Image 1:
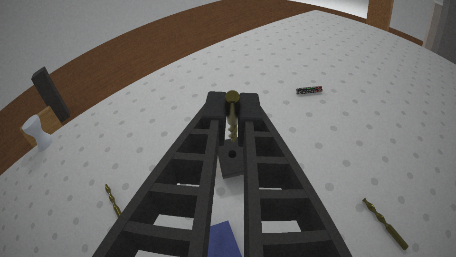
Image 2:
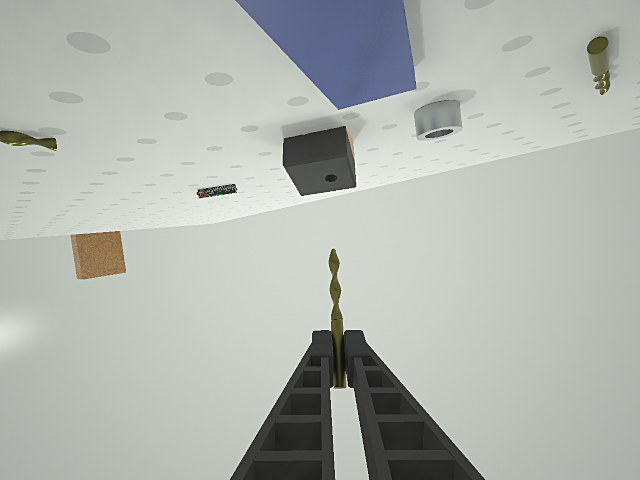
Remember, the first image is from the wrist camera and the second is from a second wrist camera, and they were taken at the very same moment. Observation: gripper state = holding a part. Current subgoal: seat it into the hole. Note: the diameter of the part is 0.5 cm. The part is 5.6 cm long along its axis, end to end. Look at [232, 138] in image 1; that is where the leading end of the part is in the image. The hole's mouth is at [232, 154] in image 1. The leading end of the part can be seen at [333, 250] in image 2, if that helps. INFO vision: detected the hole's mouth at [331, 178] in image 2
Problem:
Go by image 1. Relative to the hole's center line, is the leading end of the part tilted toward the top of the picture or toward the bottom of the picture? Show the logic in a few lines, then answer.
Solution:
Leading end at [232, 138]
50 mm back along its center line: [232, 103]
If it were straight, that would be at [233, 99]
The difference has a component of 4.1 px toward the bottom of the picture
At about 2.41 px/mm, that's 4.1 / 2.41 = 1.7 mm
Its tail end leans asin(1.7 / 50) = 2° that way, so its leading end points toward the top of the picture
Final answer: Up
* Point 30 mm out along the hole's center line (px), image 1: [232, 143]
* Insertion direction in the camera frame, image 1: [0.01, 0.33, 0.94]
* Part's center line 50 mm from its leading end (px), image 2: [339, 370]
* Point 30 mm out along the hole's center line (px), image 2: [332, 232]
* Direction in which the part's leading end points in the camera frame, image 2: [-0.02, -0.89, 0.45]
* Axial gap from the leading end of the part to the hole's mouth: 39.0 mm
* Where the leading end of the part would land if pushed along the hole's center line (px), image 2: [331, 179]
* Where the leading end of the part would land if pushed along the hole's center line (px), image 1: [232, 153]
